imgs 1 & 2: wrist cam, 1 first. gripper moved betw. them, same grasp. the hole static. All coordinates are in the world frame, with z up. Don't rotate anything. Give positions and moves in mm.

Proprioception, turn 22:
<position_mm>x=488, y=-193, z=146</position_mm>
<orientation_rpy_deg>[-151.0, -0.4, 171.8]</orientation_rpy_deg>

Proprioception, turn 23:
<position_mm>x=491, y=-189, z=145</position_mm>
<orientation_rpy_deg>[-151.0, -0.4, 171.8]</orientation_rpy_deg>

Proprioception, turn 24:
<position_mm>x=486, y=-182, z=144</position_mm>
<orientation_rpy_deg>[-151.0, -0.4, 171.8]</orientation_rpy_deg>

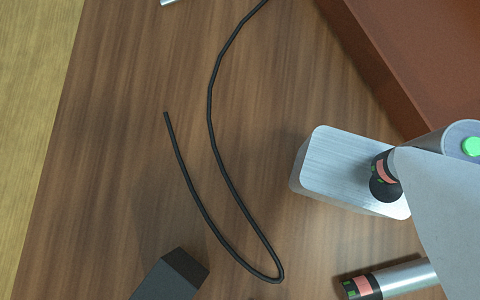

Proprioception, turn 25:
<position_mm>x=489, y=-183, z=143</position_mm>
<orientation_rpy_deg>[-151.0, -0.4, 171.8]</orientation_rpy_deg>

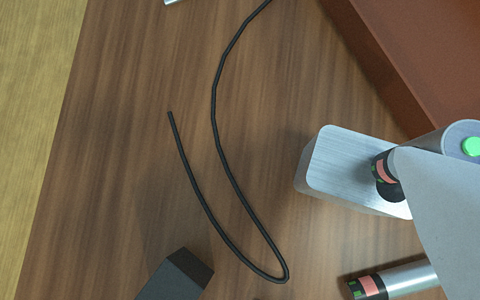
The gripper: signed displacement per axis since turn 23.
x=-2, y=6, z=-2
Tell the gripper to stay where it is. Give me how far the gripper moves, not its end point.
x=0, y=0, z=0
